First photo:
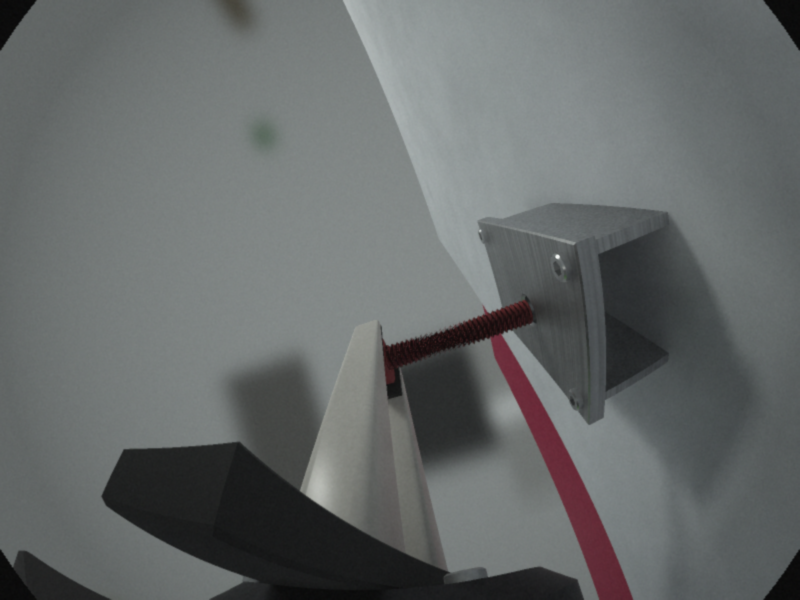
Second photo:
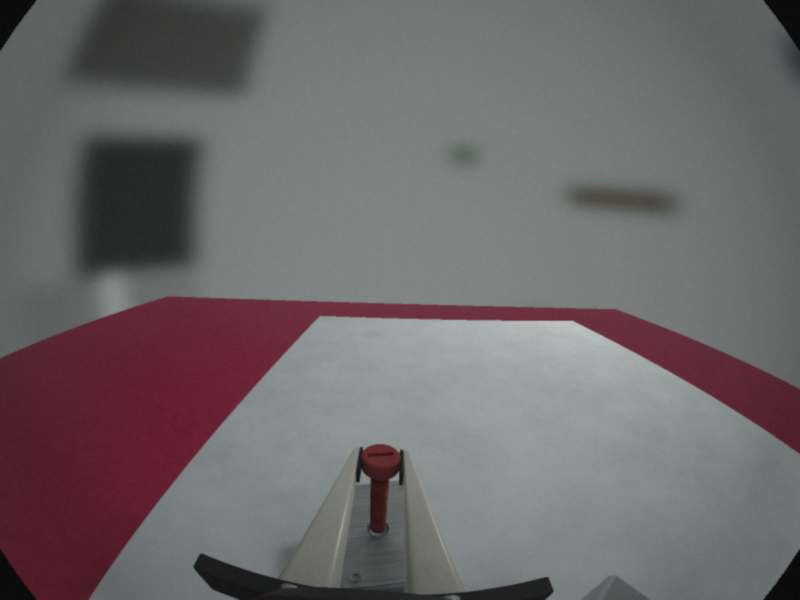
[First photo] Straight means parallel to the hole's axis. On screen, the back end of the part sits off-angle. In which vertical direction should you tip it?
Down
